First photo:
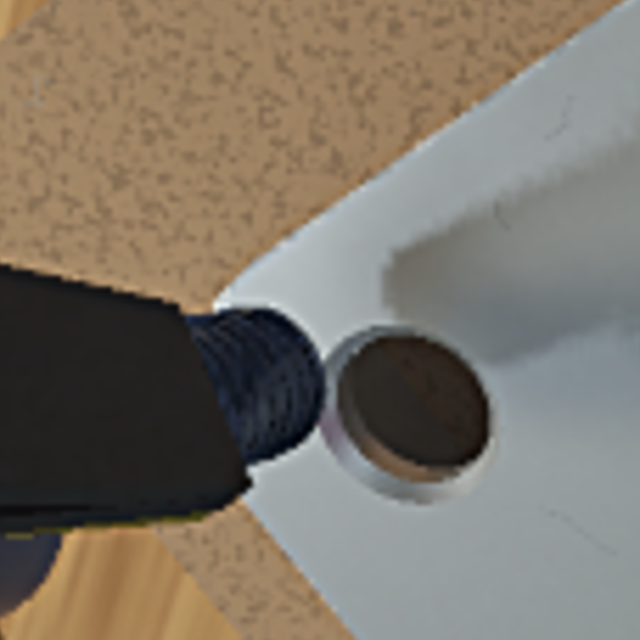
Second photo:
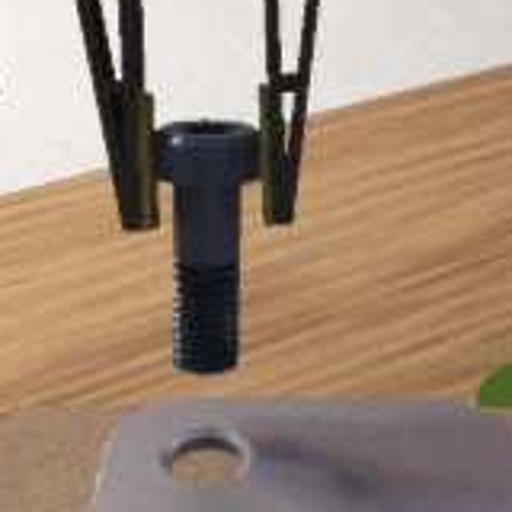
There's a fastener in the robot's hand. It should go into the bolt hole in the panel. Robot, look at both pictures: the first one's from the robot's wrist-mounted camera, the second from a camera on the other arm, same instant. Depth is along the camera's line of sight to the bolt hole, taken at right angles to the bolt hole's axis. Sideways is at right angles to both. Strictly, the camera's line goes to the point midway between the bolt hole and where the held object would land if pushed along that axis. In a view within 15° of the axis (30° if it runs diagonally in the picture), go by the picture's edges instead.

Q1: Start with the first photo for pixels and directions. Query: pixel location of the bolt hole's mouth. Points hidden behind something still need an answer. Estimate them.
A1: [407, 416]
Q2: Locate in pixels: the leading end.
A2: [260, 380]
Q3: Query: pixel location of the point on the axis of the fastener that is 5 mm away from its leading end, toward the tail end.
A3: [221, 391]
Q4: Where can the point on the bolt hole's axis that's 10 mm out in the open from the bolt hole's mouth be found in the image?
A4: [356, 467]
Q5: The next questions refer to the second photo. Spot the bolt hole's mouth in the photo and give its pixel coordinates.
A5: [206, 455]
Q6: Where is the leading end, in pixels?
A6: [205, 363]
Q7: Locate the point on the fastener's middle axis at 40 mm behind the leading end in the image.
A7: [207, 140]
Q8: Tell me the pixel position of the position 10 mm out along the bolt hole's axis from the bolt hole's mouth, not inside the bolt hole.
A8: [203, 408]
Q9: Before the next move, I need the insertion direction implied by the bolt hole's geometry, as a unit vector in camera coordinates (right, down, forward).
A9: [0.04, 0.89, 0.45]
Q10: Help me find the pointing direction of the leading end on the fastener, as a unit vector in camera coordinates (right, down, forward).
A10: [-0.01, 0.97, 0.23]
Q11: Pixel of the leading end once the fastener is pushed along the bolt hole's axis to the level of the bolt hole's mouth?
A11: [208, 420]
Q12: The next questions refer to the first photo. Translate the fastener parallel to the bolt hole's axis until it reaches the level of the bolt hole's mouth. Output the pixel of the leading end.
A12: [330, 322]
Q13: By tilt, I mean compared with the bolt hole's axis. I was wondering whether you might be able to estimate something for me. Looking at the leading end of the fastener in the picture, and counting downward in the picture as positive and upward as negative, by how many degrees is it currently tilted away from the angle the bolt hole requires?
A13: +13.2°
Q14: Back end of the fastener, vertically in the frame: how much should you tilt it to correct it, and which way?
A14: 13.2°, down
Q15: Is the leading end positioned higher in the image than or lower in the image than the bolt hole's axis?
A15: higher
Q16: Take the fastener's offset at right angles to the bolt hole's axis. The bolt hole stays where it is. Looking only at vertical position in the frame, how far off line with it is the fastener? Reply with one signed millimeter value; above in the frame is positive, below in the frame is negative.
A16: +9.6 mm
